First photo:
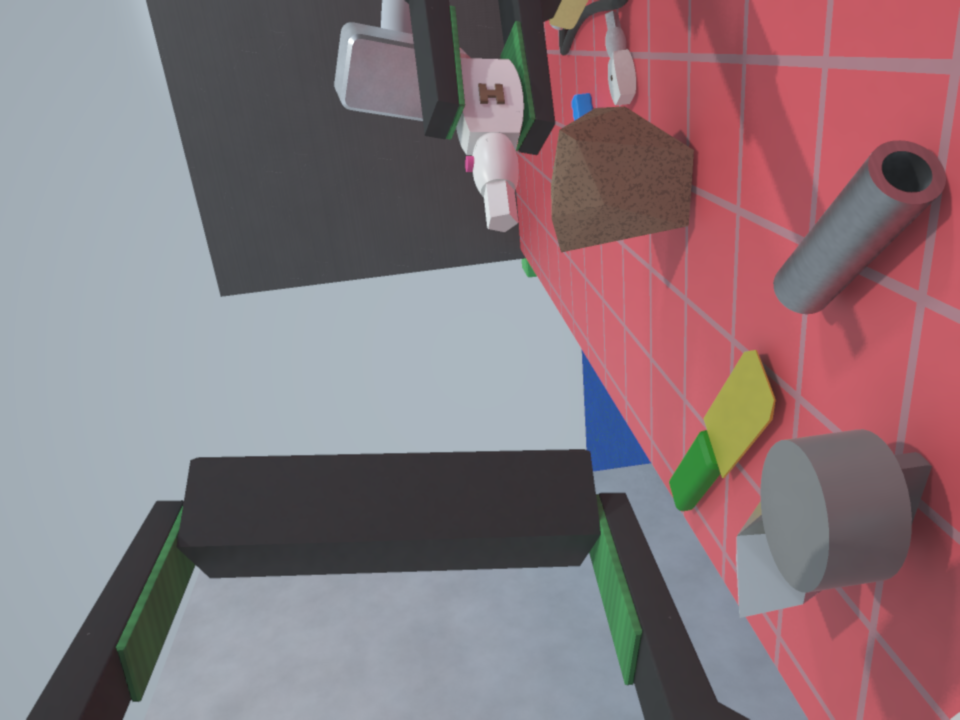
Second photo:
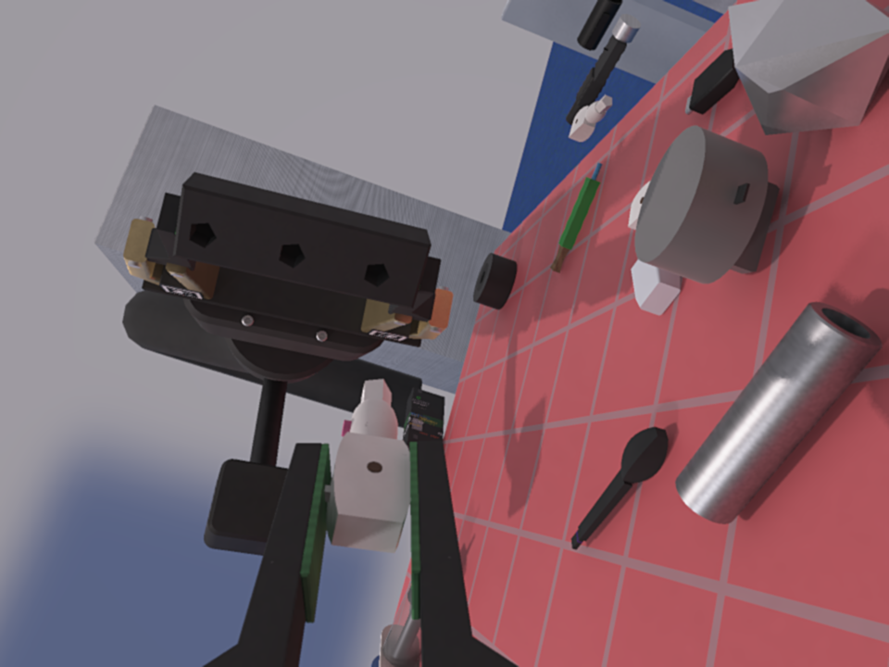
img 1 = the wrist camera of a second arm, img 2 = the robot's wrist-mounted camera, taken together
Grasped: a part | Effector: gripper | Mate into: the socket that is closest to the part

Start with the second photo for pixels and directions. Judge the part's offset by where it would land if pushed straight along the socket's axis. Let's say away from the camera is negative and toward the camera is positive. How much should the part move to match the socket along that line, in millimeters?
+8.6 mm
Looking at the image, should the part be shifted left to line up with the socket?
No
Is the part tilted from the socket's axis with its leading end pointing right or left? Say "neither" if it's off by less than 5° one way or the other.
neither
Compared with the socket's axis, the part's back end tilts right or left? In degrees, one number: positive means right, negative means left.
-3.3
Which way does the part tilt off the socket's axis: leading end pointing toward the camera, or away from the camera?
Toward
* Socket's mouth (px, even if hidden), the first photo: (511, 466)
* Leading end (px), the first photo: (502, 223)
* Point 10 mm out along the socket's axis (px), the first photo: (507, 419)
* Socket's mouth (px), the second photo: (376, 274)
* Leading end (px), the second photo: (376, 389)
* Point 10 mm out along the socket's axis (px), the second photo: (377, 287)
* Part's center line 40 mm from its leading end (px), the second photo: (368, 509)
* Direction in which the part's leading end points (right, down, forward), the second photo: [-0.05, -0.48, 0.87]
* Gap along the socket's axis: 53.7 mm
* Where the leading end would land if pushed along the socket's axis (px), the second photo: (372, 301)
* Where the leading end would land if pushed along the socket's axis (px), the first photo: (520, 448)
